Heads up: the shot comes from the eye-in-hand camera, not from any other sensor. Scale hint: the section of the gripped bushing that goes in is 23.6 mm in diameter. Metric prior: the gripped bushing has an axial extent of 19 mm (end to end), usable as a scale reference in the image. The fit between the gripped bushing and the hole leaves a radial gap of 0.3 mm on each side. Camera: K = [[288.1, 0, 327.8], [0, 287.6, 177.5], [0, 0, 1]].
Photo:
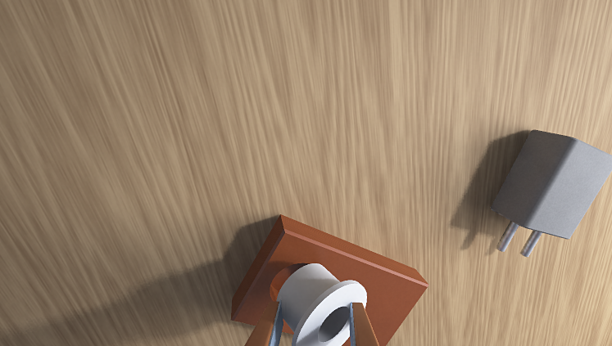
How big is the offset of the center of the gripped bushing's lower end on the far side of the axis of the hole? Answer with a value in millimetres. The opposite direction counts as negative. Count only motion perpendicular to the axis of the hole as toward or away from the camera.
-7
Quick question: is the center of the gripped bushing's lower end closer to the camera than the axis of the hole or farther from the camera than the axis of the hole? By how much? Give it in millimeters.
Closer, 7 mm
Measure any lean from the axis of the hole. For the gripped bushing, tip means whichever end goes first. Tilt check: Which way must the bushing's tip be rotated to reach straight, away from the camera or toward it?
The tip must be rotated 10° away from the camera.
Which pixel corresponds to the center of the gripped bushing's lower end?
[302, 290]
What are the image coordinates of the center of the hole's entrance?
[298, 287]
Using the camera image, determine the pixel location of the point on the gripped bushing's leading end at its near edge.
[299, 268]
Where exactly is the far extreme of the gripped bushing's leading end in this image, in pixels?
[305, 309]
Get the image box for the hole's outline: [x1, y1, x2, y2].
[269, 263, 325, 309]
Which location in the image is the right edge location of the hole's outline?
[325, 278]
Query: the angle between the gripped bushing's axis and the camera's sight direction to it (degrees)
56 deg
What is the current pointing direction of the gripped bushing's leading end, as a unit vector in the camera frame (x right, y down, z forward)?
[-0.63, -0.35, 0.69]
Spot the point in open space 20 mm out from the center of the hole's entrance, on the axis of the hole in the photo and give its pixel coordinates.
[307, 323]
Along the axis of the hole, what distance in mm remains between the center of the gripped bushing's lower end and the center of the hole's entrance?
11 mm
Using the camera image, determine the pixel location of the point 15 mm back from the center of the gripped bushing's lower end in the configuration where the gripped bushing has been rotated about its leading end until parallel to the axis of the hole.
[310, 320]
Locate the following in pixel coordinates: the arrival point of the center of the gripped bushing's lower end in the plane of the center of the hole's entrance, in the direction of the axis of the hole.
[298, 272]
